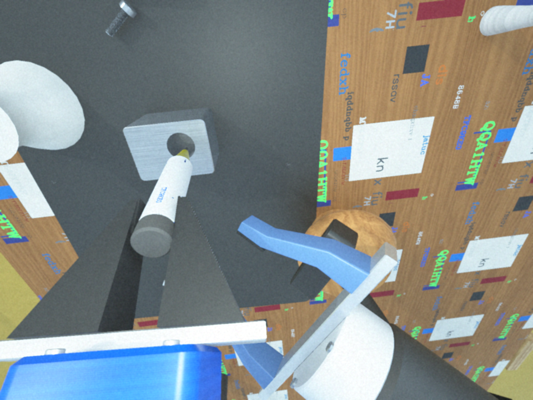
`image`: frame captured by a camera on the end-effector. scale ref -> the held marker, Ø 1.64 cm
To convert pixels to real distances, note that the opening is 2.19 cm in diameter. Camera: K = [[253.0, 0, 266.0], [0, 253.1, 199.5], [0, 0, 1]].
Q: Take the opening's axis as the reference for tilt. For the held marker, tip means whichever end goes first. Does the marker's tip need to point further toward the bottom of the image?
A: Yes

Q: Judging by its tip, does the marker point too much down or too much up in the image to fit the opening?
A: up

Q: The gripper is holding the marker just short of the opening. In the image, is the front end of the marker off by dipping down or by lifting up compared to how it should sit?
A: up

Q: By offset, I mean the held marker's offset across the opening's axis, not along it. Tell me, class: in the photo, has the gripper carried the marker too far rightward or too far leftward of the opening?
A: It has carried it too far rightward.

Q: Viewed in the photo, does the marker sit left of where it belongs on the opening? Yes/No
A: No

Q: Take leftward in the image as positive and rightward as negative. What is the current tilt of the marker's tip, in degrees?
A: 3°
